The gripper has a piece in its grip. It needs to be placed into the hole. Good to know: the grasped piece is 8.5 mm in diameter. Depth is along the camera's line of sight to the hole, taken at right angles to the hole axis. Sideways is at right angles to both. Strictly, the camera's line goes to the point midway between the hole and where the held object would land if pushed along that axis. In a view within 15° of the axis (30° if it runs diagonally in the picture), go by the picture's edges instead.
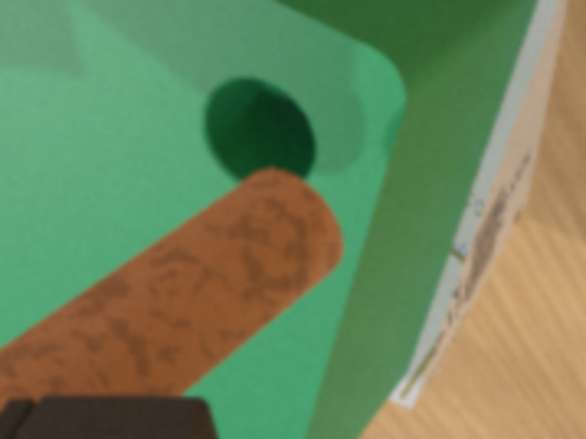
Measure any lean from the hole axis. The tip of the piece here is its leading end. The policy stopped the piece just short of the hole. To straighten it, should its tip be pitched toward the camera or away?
Its tip should be pitched away from the camera.
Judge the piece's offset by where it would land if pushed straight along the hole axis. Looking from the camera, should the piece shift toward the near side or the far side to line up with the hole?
Far side
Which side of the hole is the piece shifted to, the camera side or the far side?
The camera side, 4.0 mm.
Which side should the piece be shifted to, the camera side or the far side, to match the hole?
The far side, 4.0 mm.
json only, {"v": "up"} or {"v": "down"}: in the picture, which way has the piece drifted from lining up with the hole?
{"v": "down"}
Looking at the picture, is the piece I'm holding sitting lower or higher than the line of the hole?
lower
